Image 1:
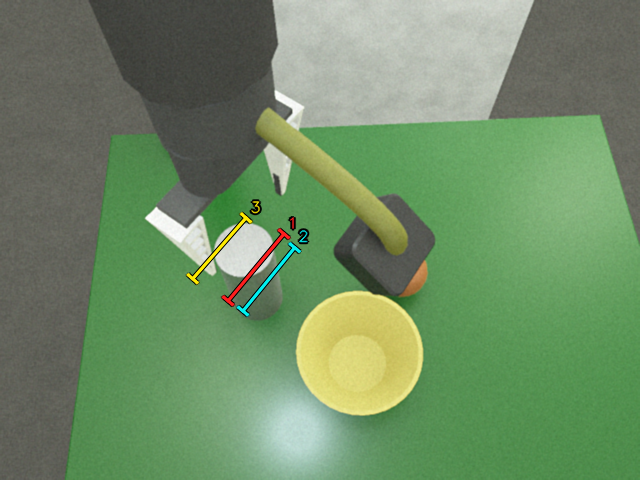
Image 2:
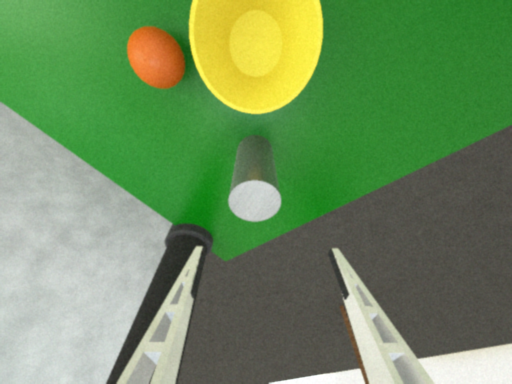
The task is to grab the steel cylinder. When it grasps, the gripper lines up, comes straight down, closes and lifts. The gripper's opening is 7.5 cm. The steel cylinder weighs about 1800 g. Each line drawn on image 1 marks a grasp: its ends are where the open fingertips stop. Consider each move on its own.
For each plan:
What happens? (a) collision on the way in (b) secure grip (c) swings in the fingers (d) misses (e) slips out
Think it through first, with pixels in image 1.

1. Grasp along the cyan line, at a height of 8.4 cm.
Open fingertips: (242, 310) and (294, 247)
Way in: clear.
The fingers overlap it by 3.2 cm from their tips.
They meet a corner or a slope.
That's too steep for friction to hold.
Answer: e

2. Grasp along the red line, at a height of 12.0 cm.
Open fingertips: (228, 300) and (283, 233)
Way in: clear.
Between the pads: nothing. They close 0.4 cm short of it.
Answer: d
